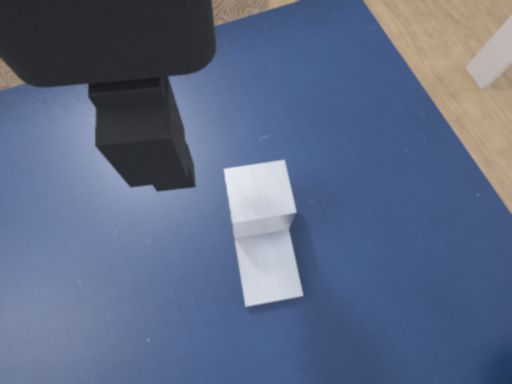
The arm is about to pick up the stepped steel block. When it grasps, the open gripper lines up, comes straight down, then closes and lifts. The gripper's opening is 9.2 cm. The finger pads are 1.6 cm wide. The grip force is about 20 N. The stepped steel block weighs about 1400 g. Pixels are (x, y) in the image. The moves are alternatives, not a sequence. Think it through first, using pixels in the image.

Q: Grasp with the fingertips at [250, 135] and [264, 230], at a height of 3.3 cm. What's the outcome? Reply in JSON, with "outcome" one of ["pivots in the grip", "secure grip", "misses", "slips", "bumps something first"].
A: Way in: clear.
The fingers overlap it by 3.0 cm from their tips.
Width at the pads: 4.5 cm
Once gripped, the pads press on it head-on.
Weight: about 1400 g
Center of mass: [259, 214], 1.1 cm horizontally from the middle of where it's gripped
The pads can hold that.
Answer: {"outcome": "secure grip"}

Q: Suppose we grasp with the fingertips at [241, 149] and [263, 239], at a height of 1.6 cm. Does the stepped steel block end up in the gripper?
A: Way in: clear.
The fingers overlap it by 4.7 cm from their tips.
Width at the pads: 4.5 cm
Once gripped, the pads press on it head-on.
Weight: about 1400 g
Center of mass: [259, 214], 1.0 cm horizontally from the middle of where it's gripped
The pads can hold that.
Answer: Yes

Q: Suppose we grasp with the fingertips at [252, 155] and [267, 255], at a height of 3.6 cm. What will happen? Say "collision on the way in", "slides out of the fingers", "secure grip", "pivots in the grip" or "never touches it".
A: Way in: clear.
The fingers overlap it by 2.7 cm from their tips.
Width at the pads: 4.6 cm
Once gripped, the pads press on it head-on.
Weight: about 1400 g
Center of mass: [259, 214], 1.0 cm horizontally from the middle of where it's gripped
The pads can hold that.
Answer: secure grip
